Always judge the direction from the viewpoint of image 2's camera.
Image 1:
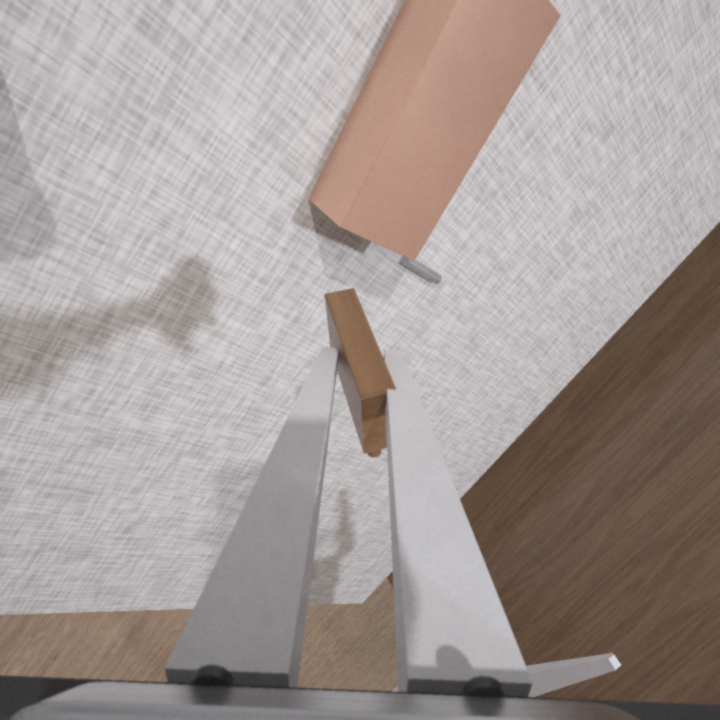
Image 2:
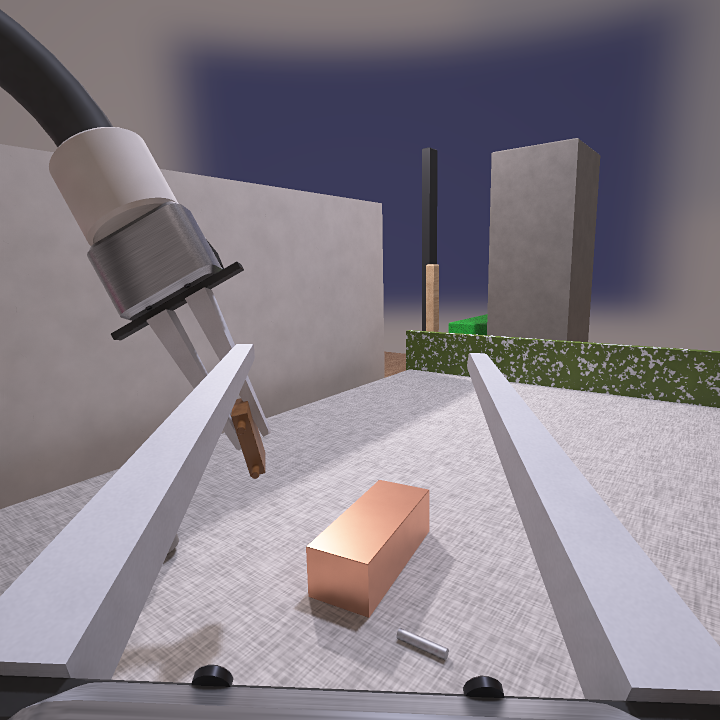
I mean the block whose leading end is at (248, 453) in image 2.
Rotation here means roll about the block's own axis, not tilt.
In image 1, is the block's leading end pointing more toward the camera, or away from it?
away
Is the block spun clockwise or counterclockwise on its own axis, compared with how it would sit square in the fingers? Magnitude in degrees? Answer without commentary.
clockwise, 17 degrees
